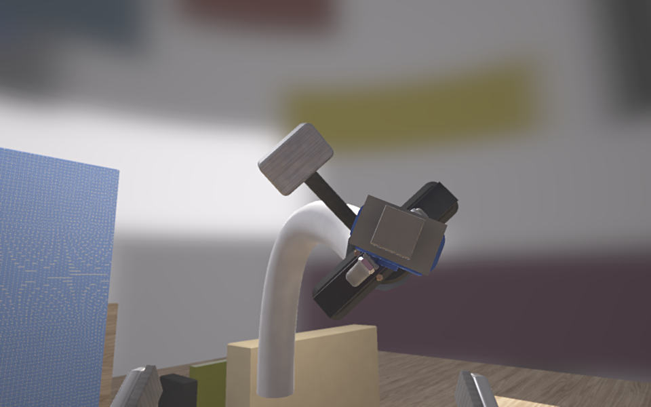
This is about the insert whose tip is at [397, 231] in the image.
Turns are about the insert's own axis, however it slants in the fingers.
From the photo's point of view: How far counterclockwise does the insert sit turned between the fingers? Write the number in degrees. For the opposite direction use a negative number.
+25
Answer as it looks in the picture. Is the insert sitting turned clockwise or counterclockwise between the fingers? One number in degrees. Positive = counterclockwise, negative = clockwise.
+25
